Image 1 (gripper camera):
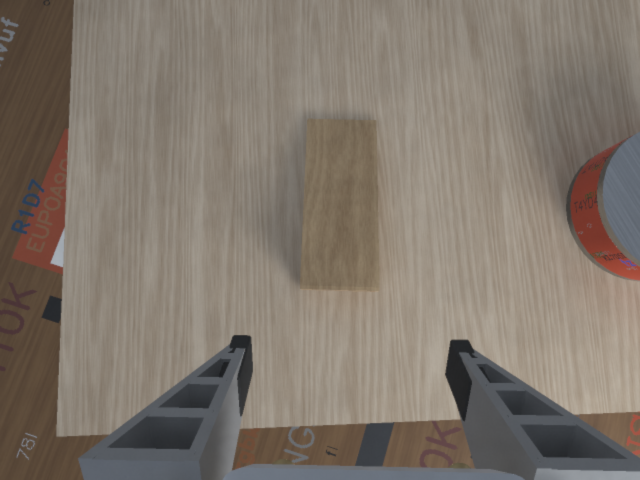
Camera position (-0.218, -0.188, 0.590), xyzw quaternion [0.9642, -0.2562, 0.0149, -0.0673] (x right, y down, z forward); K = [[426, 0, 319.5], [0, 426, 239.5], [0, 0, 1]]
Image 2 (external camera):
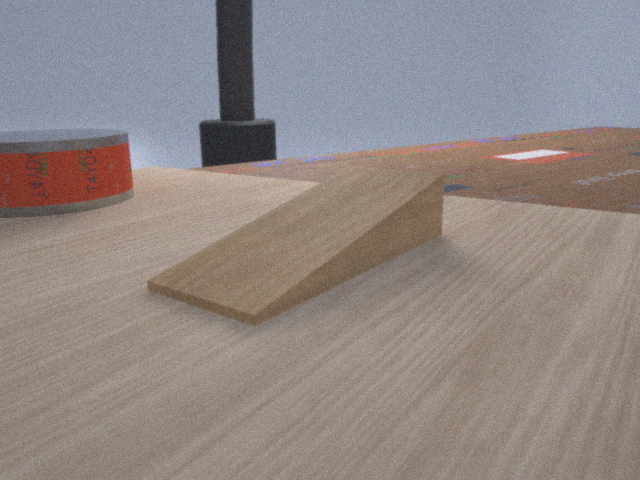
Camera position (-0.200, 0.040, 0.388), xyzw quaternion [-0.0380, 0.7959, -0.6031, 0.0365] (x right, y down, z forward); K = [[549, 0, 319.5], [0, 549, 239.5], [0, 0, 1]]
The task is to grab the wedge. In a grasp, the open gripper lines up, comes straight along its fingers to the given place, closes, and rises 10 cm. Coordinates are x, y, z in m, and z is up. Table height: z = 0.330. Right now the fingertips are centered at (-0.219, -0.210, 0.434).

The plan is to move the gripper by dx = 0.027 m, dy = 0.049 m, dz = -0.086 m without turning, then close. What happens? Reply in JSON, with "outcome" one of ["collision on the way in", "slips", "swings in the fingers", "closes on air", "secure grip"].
{"outcome": "secure grip"}

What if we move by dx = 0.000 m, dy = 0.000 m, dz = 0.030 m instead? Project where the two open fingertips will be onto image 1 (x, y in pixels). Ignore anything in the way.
(235, 366) and (477, 371)

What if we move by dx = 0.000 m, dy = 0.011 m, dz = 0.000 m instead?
(238, 326) and (430, 330)

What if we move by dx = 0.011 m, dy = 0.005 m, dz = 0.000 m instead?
(273, 326) and (466, 329)

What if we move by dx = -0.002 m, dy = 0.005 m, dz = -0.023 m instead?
(250, 337) and (419, 340)
